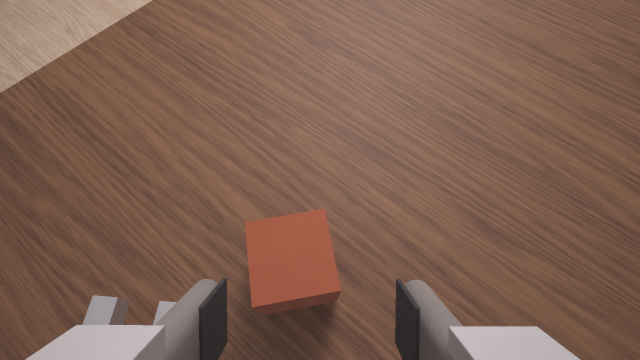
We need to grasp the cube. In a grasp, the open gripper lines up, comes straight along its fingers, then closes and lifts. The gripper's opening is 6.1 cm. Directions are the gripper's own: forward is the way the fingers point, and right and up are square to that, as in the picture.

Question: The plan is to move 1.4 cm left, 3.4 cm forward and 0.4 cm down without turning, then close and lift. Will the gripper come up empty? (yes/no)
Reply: yes

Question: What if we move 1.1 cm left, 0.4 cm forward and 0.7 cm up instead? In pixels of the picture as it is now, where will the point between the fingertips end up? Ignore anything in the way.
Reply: (283, 288)

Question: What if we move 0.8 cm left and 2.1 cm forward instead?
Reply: (294, 287)
